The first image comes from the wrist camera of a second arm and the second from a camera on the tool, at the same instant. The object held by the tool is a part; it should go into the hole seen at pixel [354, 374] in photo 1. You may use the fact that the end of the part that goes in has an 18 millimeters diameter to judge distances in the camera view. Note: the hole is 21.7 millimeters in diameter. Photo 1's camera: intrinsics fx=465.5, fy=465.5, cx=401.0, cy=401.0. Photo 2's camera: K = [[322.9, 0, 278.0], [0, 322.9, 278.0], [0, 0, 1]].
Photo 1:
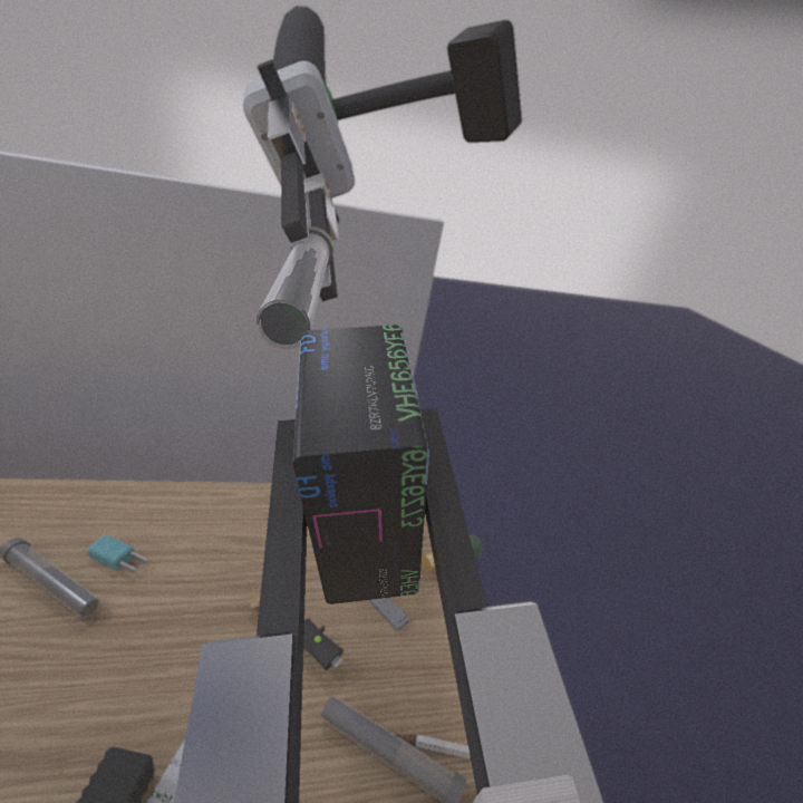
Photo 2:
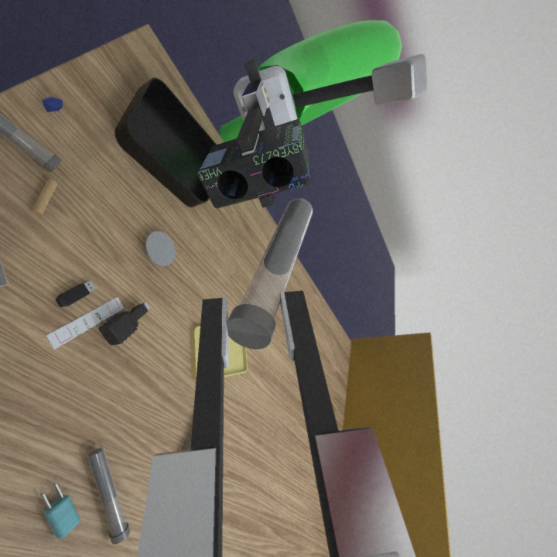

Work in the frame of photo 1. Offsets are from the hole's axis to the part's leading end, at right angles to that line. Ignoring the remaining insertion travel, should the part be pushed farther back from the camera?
Yes.
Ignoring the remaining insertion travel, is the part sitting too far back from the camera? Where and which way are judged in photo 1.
No.
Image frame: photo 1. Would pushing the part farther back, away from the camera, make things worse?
No
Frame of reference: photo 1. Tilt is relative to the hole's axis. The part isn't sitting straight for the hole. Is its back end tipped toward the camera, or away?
Away
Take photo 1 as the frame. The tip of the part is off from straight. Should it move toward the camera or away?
away
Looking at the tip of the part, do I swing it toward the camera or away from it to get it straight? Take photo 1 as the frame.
Away
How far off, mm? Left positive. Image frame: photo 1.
24 mm
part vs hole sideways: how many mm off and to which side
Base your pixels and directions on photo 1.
24 mm, left
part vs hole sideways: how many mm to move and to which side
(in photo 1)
24 mm, right
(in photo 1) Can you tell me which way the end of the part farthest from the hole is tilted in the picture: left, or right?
Right
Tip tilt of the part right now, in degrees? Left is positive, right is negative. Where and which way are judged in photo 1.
+4°
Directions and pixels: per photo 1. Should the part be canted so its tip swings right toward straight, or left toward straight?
Right
